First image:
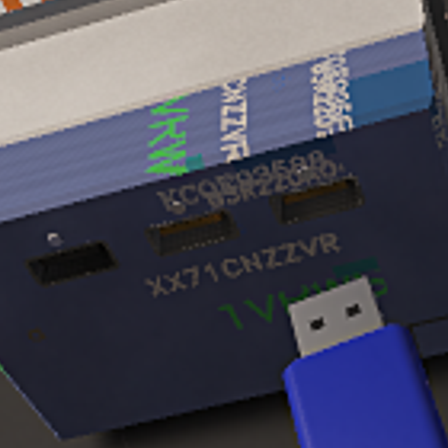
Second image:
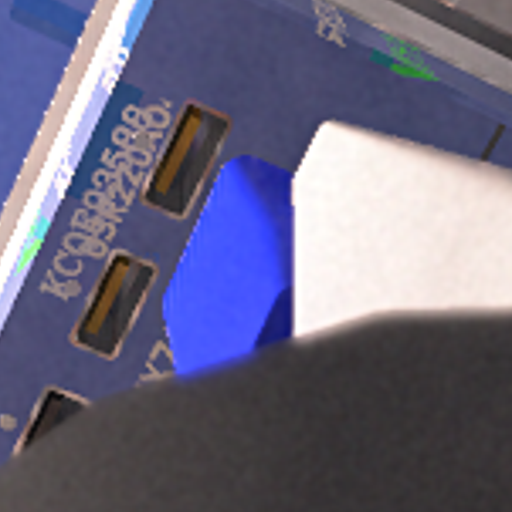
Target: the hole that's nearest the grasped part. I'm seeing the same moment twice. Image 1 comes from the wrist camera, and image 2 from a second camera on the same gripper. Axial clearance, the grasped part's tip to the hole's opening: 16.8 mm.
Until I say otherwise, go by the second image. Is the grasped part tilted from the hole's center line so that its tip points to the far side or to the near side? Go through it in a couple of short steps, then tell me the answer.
Tip at [220, 223]
30 mm back along its center line: [252, 296]
If it were straight, that would be at [225, 342]
The difference has a component of 44.1 px to the near side
At about 10.84 px/mm, that's 44.1 / 10.84 = 4.1 mm
Its rear end leans asin(4.1 / 30) = 8° that way, so its tip points to the far side
Answer: Far side

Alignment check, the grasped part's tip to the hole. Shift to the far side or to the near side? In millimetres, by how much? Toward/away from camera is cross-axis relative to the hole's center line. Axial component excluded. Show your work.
The second image: tip at [220, 223], hole at [185, 160]
The first image: tip at [331, 300], hole at [317, 200]
Let g be the gap along the axis, d the offset away from the second image's camera, and s the offset to the right in the second image
s ≈ 3.7 mm
In the second image it looks 6.3 mm out along the axis: 0.3 g + 0.95 d - 0.04 s = 6.3
In the first image it looks 13.8 mm out along the axis: 0.65 g + 0.5 d + 0.58 s = 13.8
Solving: g = 16.8 mm, d = 1.5 mm
Answer: 1.5 mm to the near side
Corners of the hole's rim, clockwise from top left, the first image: [271, 198], [353, 177], [362, 203], [282, 223]
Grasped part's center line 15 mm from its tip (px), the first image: [354, 376]
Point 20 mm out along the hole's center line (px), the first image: [323, 297]
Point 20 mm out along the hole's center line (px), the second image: [183, 219]
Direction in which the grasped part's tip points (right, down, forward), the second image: [-0.11, -0.29, 0.95]
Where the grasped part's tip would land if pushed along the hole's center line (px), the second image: [218, 173]
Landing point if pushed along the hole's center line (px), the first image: [326, 220]
